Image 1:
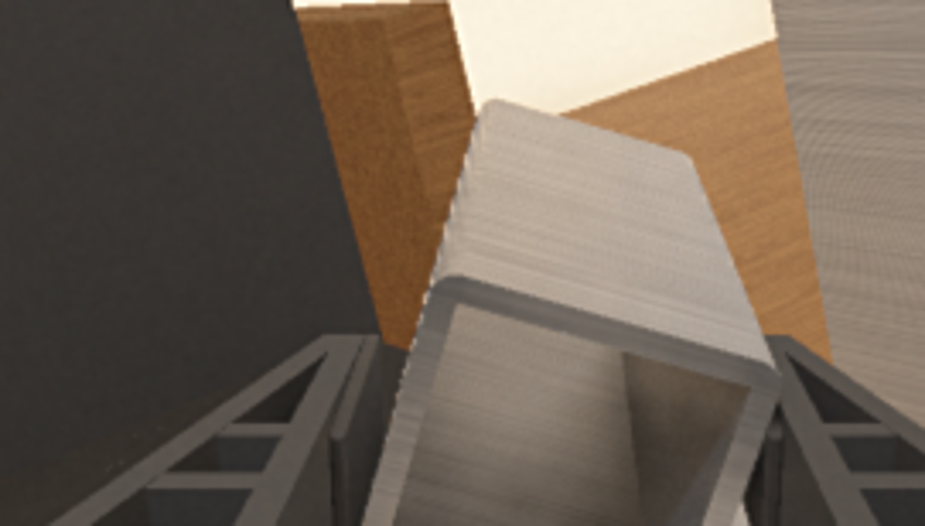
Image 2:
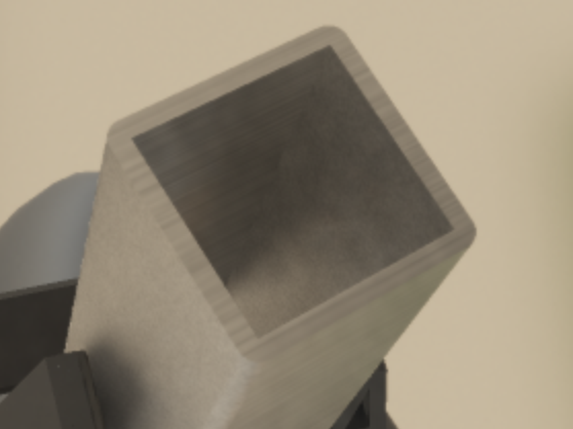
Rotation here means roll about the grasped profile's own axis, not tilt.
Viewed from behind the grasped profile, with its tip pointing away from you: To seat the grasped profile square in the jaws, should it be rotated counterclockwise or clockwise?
Counterclockwise

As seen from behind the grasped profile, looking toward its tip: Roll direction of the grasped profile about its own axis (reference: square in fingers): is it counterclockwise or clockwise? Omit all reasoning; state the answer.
Clockwise

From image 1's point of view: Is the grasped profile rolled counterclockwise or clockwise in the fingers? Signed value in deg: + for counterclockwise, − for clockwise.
-16.7
